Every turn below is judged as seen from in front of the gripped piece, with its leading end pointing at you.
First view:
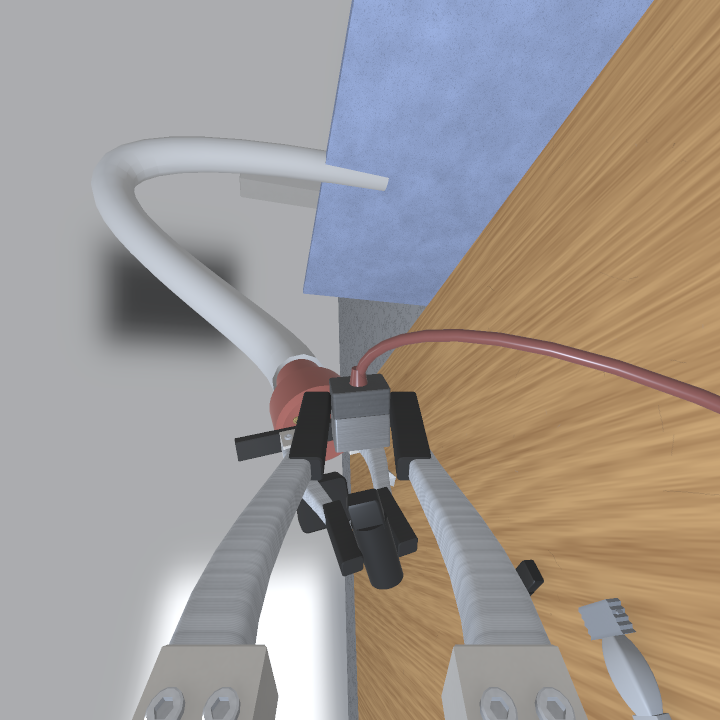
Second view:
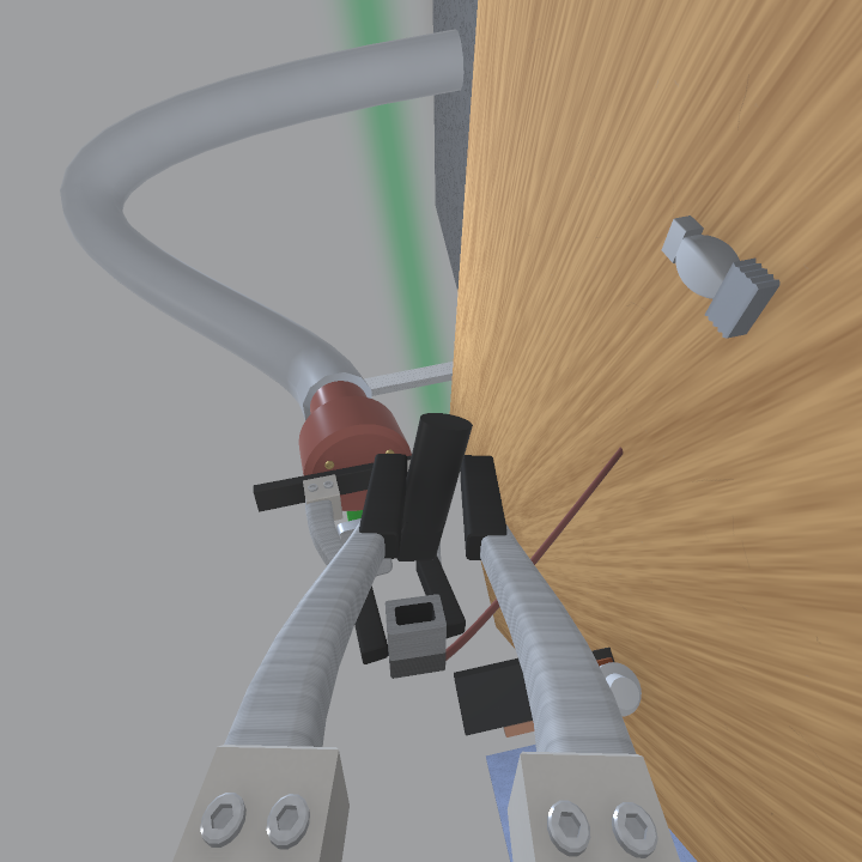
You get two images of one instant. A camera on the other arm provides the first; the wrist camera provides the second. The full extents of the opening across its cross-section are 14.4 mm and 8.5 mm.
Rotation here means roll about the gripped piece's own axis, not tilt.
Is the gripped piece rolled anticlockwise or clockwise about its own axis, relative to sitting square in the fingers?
Clockwise
